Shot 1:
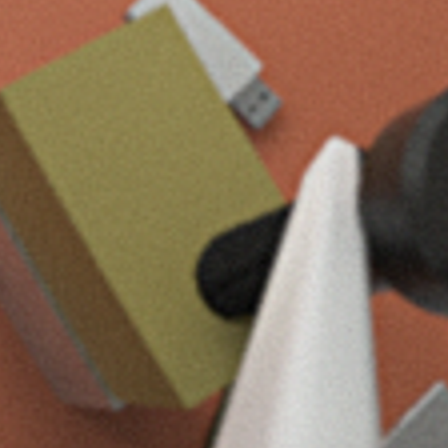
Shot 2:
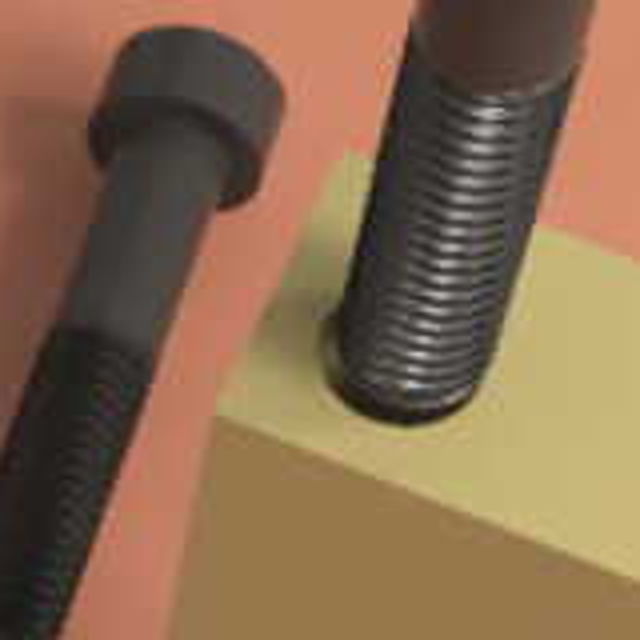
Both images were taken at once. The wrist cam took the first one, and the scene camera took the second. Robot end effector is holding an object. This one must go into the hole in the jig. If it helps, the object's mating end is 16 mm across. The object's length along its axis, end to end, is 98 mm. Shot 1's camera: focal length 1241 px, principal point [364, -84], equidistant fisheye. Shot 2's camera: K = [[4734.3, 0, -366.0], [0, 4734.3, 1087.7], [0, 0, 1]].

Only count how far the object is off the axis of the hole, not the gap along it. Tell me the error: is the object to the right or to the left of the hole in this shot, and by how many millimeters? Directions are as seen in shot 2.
To the right, 0.8 millimeters

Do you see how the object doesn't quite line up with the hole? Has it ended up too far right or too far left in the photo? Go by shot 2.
It's ended up too far right.

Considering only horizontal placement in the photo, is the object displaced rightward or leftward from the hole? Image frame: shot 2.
It's displaced rightward.
